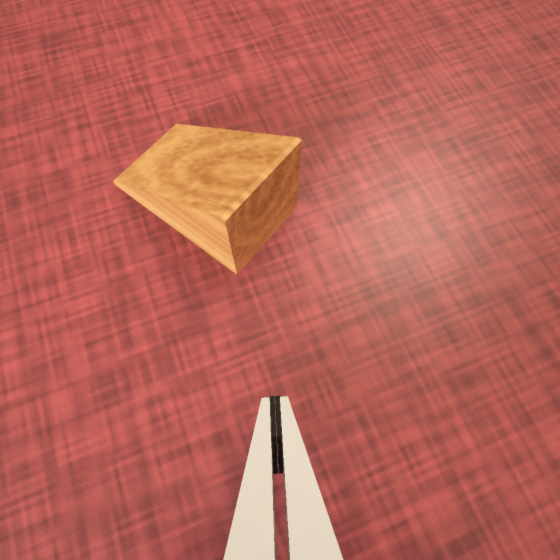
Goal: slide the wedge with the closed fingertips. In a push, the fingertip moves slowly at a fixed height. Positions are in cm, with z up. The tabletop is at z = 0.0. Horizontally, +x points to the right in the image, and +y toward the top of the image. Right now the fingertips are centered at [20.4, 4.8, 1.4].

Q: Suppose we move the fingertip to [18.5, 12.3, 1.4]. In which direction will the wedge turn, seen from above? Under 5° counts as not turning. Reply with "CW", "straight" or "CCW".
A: straight

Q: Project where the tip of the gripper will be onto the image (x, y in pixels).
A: [228, 219]

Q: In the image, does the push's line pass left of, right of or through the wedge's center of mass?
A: Through it
